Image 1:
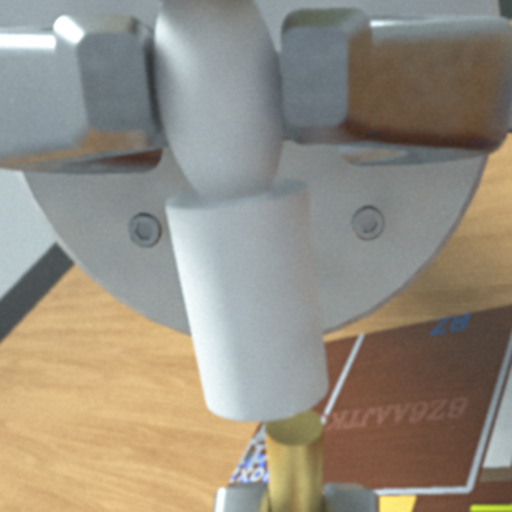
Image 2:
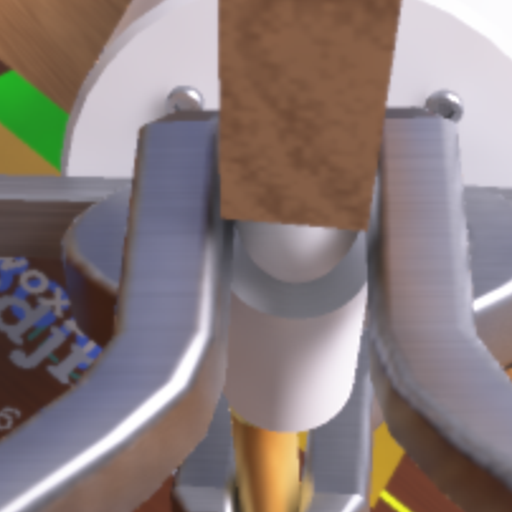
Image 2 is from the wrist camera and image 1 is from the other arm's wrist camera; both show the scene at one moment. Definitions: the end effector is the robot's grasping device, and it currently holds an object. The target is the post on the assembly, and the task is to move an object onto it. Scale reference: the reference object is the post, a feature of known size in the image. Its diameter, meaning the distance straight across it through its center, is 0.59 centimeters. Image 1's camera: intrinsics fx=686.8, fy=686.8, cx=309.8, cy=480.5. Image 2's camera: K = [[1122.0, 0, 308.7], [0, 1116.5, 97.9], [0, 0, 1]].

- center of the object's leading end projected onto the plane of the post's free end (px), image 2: (288, 403)
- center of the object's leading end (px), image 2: (286, 371)
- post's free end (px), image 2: (262, 402)
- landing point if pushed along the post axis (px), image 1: (270, 424)
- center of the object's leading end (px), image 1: (267, 394)

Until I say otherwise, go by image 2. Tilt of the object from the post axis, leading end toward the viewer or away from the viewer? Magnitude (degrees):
15.7 degrees away

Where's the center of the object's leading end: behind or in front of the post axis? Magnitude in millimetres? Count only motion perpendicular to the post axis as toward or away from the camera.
0 mm

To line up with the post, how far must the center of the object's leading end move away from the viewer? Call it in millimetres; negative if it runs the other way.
0
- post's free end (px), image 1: (293, 425)
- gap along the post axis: 4 mm
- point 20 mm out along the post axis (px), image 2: (248, 227)

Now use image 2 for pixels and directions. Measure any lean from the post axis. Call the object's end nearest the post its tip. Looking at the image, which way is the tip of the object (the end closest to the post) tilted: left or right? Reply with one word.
left

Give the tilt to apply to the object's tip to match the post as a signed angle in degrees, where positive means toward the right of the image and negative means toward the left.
+3.5°
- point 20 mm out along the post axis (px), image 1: (286, 240)

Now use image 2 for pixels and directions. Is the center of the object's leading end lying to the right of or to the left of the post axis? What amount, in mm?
2 mm right

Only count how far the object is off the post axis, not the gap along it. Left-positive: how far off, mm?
-2 mm
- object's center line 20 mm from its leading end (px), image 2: (296, 238)

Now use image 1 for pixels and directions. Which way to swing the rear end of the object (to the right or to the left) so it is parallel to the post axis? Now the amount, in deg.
4.6 degrees right

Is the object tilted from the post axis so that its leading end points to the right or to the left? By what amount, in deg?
4.6 degrees right
